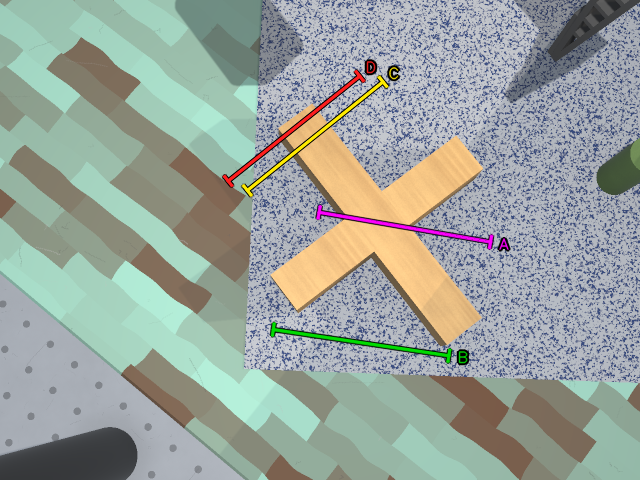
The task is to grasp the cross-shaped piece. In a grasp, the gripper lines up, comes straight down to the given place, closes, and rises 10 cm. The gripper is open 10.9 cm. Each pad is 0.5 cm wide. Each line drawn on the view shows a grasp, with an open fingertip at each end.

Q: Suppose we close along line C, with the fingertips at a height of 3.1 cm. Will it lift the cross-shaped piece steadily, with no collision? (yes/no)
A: no
